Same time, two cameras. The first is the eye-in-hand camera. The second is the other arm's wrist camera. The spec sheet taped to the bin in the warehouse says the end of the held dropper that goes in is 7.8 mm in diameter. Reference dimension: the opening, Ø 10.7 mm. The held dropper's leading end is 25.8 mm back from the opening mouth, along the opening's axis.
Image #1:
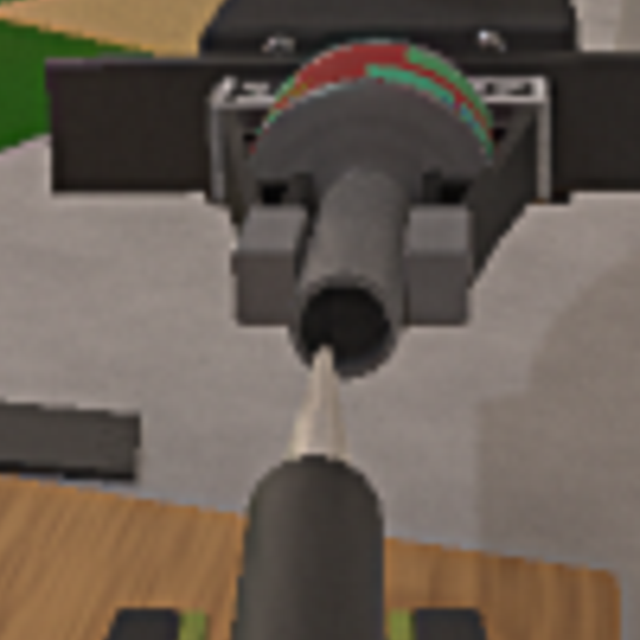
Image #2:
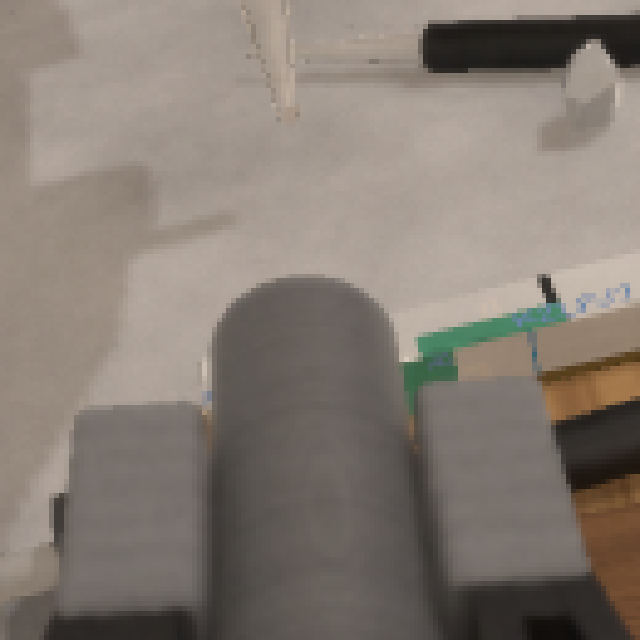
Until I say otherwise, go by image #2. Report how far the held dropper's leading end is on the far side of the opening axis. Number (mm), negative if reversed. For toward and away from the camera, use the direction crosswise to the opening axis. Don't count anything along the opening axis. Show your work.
Image #2: tip at [287, 115], opening at [304, 355]
Image #1: tip at [324, 355], opening at [344, 326]
Let g be the gap along the axis, d the offset away from image #2's camera, and s the offset to the right in image #2
s ≈ 0.3 mm
In image #2 it looks 19.3 mm out along the axis: 0.57 g - 0.82 d = 19.3
In image #1 it looks 3.4 mm out along the axis: 0.33 g + 0.92 d + 0.2 s = 3.4
Solving: g = 25.8 mm, d = -5.6 mm
Answer: -5.6

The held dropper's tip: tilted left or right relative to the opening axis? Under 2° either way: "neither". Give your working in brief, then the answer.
Tip at [287, 115]
10 mm back along its center line: [275, 57]
If it were straight, that would be at [283, 61]
The difference has a component of 7.1 px left
At about 11.86 px/mm, that's 7.1 / 11.86 = 0.6 mm
Its tail end leans asin(0.6 / 10) = 3° that way, so its tip points right
Answer: Right

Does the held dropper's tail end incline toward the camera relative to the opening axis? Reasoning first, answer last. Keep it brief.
Tip at [287, 115]
10 mm back along its center line: [275, 57]
If it were straight, that would be at [283, 61]
The difference has a component of 4.8 px toward the camera
At about 10.98 px/mm, that's 4.8 / 10.98 = 0.4 mm
Its tail end leans asin(0.4 / 10) = 2° that way, so its tip points away from the camera
Answer: Yes
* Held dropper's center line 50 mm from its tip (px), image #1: [313, 532]
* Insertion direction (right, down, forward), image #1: [0.05, -0.35, 0.94]
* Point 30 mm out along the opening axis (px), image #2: [287, 153]
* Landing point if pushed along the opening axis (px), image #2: [302, 288]
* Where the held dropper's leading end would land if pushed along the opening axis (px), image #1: [340, 281]
